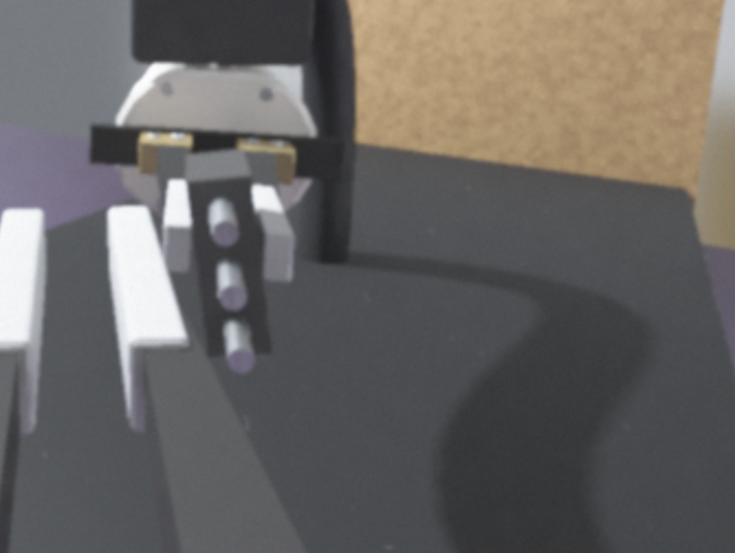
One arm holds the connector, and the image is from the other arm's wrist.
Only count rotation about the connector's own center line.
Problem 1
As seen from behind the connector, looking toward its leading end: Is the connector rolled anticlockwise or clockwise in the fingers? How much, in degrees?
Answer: clockwise, 10.2°
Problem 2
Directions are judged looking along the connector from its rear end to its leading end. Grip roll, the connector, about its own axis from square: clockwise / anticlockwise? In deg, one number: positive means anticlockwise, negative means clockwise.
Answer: -10.2
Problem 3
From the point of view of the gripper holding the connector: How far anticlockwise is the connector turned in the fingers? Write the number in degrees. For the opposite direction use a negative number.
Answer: -10.2
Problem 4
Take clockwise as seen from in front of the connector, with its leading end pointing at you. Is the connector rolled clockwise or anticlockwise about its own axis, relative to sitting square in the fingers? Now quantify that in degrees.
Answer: anticlockwise, 10.2°
